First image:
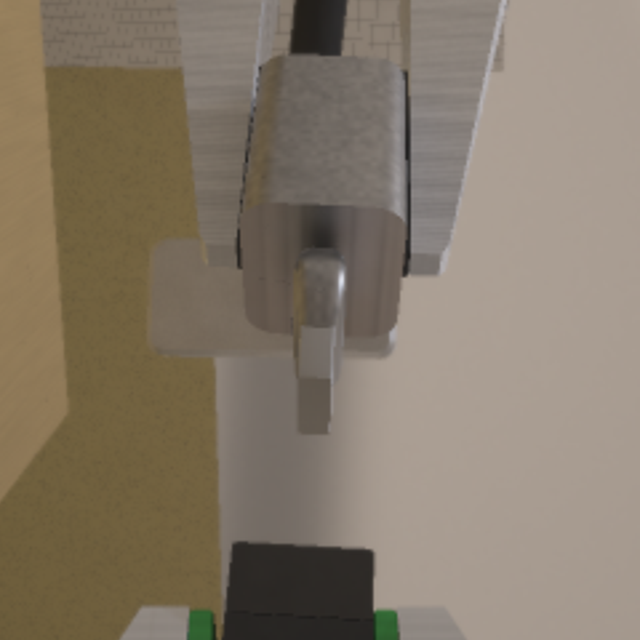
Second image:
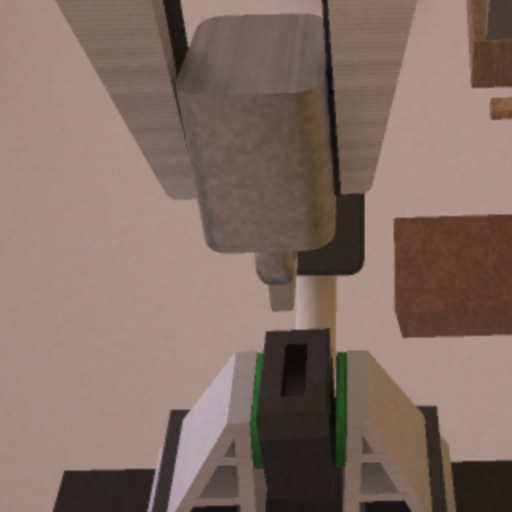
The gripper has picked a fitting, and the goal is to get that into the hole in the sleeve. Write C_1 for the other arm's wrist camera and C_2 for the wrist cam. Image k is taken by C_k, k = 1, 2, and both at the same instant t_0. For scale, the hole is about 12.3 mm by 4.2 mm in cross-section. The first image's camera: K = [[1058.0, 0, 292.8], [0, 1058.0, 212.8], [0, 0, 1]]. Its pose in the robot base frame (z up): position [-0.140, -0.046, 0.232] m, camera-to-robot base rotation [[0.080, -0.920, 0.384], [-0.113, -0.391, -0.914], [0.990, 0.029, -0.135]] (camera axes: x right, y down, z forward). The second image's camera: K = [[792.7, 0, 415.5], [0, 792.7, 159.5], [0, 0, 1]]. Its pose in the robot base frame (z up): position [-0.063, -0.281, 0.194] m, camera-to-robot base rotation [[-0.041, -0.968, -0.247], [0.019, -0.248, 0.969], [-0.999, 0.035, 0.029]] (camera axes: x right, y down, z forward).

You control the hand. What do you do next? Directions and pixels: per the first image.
It's lined up and straight, so guide it straight in.
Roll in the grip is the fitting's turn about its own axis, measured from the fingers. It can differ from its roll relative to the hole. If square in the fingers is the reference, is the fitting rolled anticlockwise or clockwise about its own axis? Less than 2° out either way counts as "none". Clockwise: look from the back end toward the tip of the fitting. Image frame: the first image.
none
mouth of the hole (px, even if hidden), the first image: [303, 591]
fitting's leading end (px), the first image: [314, 407]
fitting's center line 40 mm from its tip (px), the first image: [329, 147]
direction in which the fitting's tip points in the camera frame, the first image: [-0.06, 0.74, -0.67]
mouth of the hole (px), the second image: [294, 369]
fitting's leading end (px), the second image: [285, 287]
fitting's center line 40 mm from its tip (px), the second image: [260, 75]
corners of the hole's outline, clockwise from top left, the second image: [285, 344], [307, 343], [304, 395], [280, 397]
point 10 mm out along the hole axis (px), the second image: [290, 330]
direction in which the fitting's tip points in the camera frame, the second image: [-0.01, 0.83, 0.56]
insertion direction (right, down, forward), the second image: [-0.01, 0.83, 0.56]
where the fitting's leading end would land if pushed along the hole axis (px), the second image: [294, 369]
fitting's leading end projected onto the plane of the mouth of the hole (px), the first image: [303, 591]
